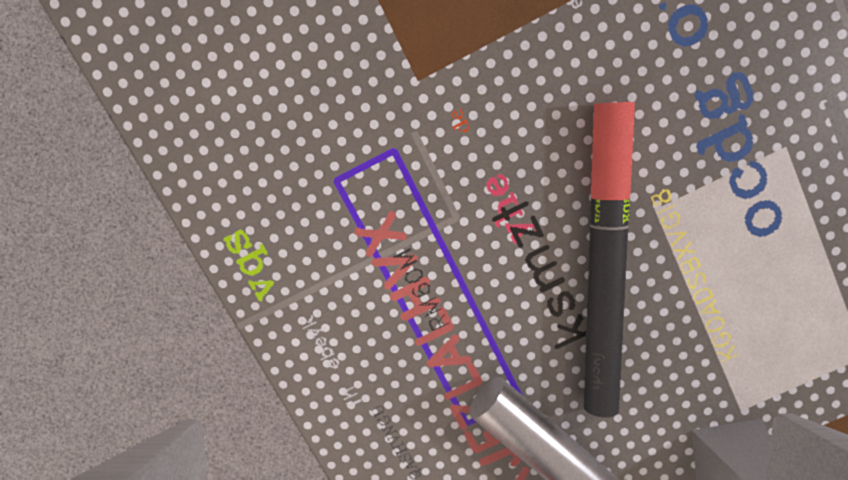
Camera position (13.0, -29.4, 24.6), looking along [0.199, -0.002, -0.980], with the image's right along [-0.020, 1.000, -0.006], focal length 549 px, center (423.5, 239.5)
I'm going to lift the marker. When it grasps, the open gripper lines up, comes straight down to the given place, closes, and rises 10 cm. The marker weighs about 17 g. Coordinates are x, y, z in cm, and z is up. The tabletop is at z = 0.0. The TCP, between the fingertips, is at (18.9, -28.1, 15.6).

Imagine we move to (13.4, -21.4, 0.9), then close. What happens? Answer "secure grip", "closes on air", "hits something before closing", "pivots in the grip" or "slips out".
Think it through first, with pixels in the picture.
Open fingertips: (492, 142) and (735, 138)
Their height above the table: 0.9 cm
Way in: clear.
The fingers overlap it by 0.7 cm from their tips.
Width at the pads: 1.5 cm
Once gripped, the pads press on it about 5° from head-on.
Weight: about 17 g
Center of mass: (607, 263), 5.5 cm horizontally from the middle of where it's gripped
The pads can hold that.
Answer: secure grip
